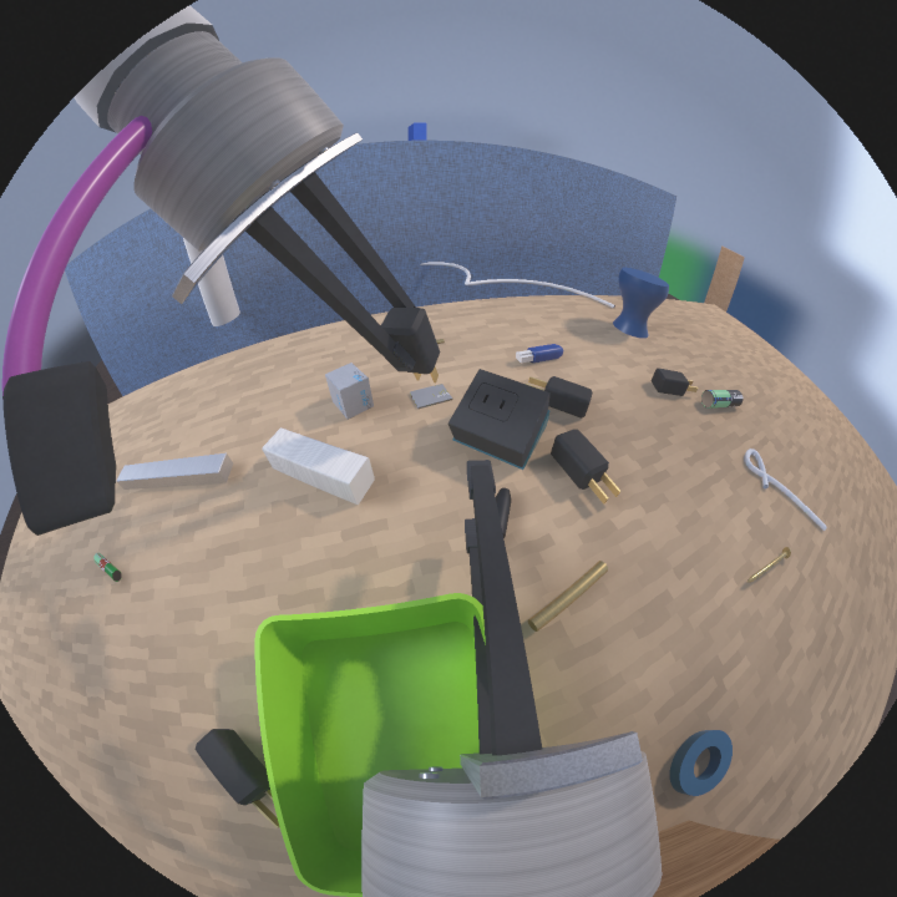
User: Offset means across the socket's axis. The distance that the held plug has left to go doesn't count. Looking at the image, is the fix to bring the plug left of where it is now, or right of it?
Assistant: The fix is to bring it right.
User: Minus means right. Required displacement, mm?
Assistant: -39 mm
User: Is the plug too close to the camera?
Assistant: No.
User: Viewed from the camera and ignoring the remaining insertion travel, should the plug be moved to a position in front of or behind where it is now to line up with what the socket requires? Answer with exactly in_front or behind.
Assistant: in_front
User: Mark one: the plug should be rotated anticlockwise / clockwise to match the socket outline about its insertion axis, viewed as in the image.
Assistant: clockwise
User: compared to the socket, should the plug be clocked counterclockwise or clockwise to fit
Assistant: clockwise
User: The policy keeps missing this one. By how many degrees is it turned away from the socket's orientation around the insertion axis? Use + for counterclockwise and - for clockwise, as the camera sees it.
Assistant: 12°
